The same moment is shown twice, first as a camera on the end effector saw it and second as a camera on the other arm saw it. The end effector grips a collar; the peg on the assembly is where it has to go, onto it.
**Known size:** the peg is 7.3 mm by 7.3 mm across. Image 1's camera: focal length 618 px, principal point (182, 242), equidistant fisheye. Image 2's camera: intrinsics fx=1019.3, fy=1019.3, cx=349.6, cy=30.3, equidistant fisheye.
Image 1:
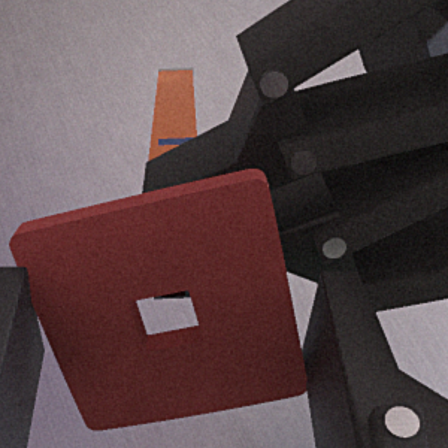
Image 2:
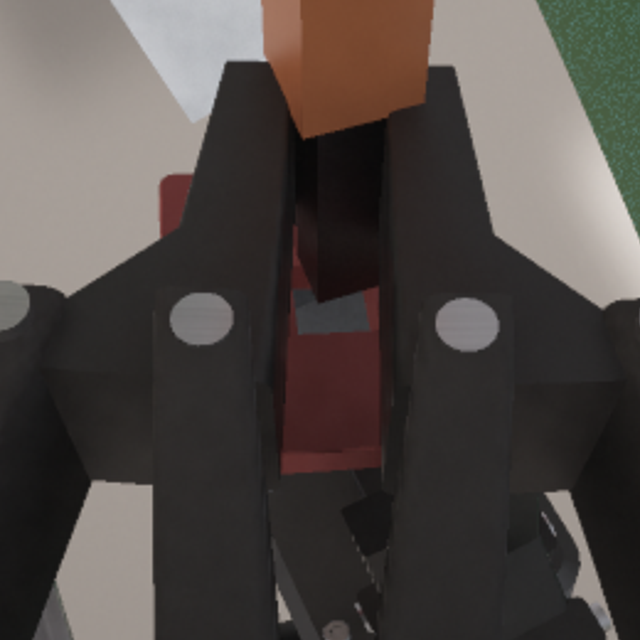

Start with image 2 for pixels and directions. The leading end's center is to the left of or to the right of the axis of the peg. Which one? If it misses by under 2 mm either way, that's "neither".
neither
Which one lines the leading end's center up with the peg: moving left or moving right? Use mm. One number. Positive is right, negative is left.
0.3
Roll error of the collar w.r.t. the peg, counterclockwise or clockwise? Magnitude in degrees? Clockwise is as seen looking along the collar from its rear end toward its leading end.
Counterclockwise, 12°
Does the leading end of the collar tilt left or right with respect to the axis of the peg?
Right
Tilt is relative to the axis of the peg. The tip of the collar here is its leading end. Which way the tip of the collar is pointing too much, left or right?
It points too much to the right.
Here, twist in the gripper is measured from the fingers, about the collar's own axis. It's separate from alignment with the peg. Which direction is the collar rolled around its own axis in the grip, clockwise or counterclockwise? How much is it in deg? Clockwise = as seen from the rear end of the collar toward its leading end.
Counterclockwise, 15°
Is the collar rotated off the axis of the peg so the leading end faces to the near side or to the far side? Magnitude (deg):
Far side, 1°
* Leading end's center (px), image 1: (167, 305)
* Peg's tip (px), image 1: (172, 287)
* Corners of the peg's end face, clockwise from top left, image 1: (160, 277), (184, 276), (185, 296), (161, 297)
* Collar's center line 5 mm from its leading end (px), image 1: (166, 321)
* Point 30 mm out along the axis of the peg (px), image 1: (171, 414)
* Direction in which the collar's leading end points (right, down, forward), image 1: [0.03, -0.43, 0.90]
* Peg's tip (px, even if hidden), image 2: (337, 277)
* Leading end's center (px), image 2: (334, 297)
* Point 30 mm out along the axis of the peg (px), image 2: (334, 399)
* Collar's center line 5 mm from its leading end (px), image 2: (329, 320)
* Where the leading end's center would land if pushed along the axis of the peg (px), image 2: (334, 272)
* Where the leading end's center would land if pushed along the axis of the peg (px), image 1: (168, 287)
